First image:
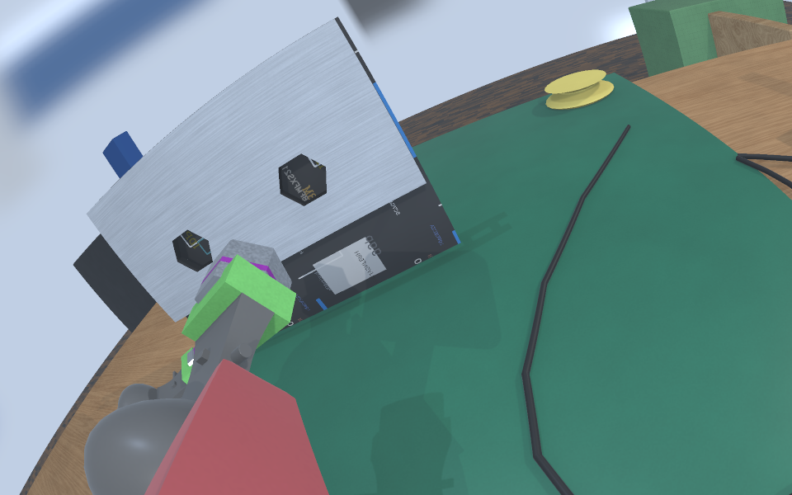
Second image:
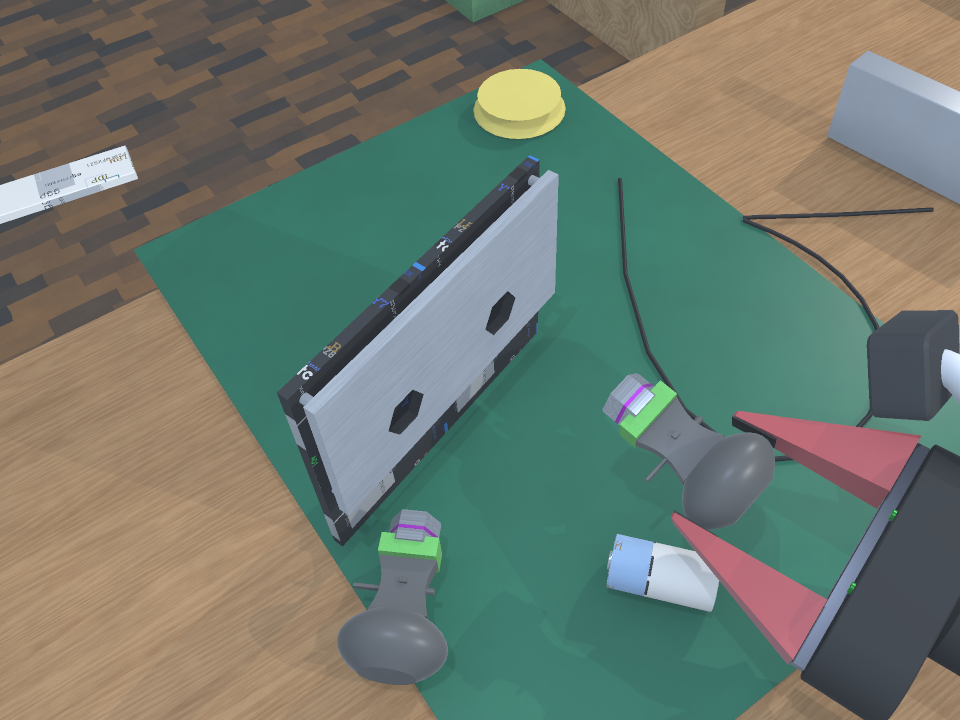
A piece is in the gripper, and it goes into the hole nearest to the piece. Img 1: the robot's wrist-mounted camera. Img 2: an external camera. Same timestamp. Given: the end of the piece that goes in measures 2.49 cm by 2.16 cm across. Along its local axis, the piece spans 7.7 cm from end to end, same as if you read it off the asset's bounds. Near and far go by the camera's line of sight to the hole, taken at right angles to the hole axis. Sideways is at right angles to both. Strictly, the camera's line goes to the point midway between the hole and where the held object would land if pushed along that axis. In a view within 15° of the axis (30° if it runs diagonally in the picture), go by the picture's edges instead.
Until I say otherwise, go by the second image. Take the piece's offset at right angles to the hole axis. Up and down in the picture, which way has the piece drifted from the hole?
Down
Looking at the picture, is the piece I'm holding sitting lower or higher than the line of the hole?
lower
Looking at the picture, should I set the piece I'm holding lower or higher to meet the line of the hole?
higher
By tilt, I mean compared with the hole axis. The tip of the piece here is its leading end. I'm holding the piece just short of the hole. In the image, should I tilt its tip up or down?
Down
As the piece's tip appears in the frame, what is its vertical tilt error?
Tip tilted up
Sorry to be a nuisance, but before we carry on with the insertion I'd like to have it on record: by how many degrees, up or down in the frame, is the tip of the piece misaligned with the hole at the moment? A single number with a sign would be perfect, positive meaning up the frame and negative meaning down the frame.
+10°
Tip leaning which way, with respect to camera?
Toward the camera.
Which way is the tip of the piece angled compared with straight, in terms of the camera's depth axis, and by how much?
Toward the camera, 2°
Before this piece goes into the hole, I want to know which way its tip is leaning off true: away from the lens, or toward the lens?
Toward the lens
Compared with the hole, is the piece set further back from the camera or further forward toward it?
Further forward
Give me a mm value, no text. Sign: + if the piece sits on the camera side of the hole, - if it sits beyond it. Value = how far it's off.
3
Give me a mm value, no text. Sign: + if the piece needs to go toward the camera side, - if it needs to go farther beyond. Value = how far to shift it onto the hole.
-3
